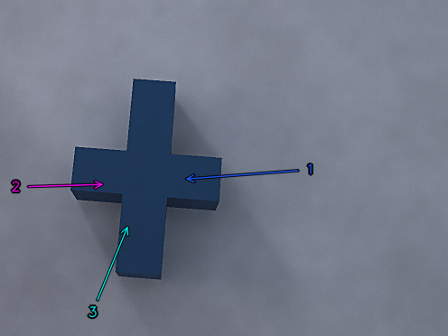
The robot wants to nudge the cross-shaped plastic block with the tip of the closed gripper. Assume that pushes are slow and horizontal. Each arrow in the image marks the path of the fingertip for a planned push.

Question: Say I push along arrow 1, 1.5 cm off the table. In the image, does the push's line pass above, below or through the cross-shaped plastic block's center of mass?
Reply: Through it

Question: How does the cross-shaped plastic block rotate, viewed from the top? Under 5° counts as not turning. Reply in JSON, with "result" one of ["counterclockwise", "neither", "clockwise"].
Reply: {"result": "neither"}
